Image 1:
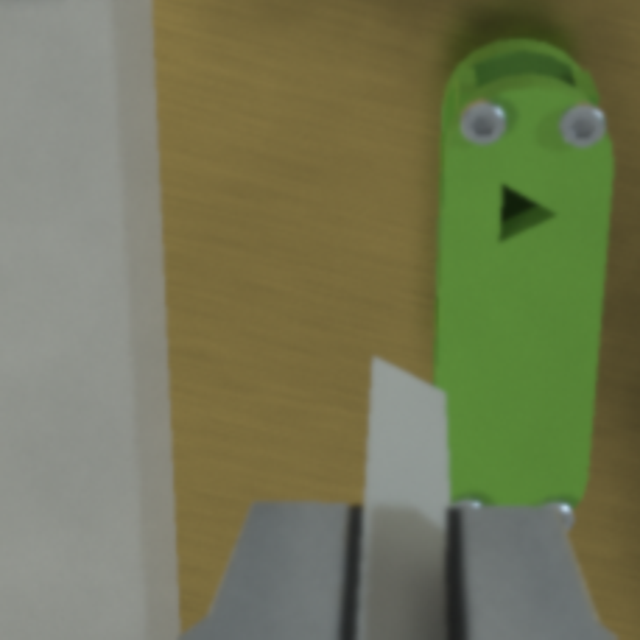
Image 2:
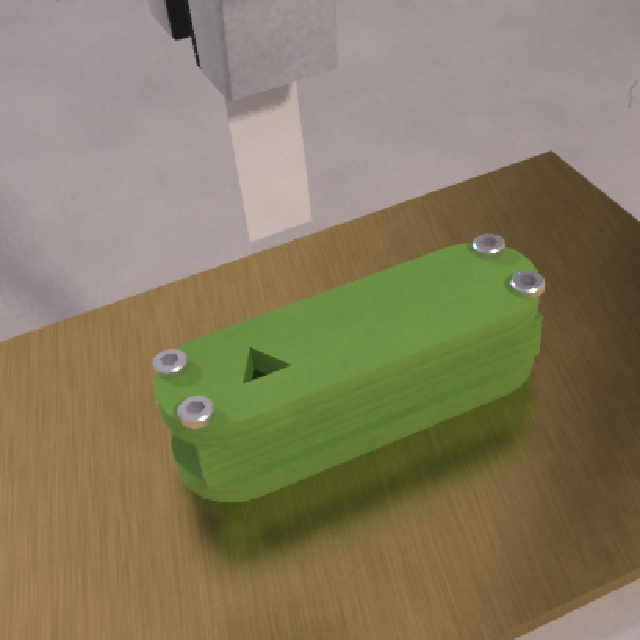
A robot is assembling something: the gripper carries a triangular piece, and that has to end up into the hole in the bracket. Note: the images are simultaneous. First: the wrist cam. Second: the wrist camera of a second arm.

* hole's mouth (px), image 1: [519, 214]
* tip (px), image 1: [397, 391]
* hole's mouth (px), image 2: [261, 365]
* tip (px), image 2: [273, 221]
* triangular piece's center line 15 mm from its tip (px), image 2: [259, 131]
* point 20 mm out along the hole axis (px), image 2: [246, 284]
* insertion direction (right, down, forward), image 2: [0.07, 0.68, 0.73]
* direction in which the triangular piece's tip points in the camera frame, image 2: [0.07, 0.68, 0.73]
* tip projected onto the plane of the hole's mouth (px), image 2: [304, 424]
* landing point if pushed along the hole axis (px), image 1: [400, 215]

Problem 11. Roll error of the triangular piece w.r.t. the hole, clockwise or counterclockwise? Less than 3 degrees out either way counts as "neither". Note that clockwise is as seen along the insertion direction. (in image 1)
neither

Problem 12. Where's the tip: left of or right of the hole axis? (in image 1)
left

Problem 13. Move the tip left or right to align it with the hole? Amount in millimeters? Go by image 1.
right, 19 mm

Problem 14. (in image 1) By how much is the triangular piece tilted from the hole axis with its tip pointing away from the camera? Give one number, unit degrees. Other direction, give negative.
0

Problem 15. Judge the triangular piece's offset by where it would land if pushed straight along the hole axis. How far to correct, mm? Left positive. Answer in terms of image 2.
6 mm

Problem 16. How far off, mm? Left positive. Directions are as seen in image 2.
-6 mm

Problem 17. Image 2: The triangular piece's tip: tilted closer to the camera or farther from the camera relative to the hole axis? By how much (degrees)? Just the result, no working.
0 degrees
